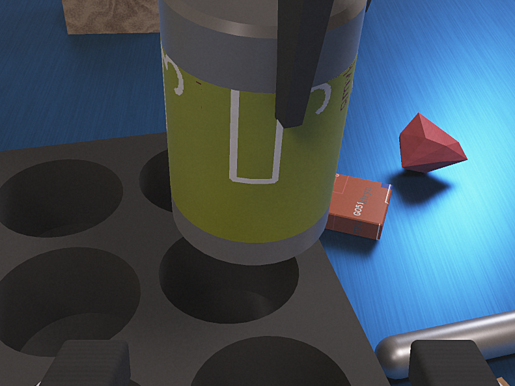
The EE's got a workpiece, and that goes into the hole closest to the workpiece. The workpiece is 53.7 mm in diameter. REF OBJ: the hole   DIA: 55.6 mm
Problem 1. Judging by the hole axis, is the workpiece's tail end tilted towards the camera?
Yes
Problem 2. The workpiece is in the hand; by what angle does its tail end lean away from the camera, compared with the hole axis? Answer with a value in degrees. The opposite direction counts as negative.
-5
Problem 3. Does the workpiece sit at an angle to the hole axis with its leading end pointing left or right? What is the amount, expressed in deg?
1° left
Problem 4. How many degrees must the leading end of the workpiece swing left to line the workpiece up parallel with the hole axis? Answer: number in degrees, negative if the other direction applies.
-1
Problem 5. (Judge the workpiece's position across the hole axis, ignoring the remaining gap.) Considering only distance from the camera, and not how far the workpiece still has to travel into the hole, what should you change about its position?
Move it farther from the camera
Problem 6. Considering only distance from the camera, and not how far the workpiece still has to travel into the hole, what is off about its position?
It is too close to the camera
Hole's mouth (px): (229, 270)
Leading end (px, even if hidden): (250, 209)
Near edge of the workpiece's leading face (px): (250, 264)
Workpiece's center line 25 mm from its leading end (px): (253, 154)
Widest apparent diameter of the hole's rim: 140 px
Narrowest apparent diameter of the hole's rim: 99 px
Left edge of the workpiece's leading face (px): (178, 207)
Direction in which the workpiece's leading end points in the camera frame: [-0.06, 0.68, 0.73]
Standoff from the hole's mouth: 39 mm
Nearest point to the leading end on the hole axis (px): (228, 192)
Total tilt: 6°
